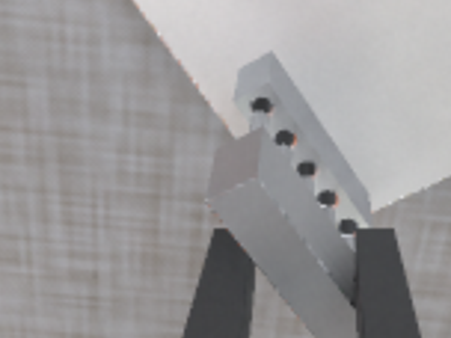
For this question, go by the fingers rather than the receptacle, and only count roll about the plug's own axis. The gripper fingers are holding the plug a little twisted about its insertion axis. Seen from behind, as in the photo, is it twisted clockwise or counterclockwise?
Counterclockwise
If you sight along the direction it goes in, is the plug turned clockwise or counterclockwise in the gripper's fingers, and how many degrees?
Counterclockwise, 30.4 degrees
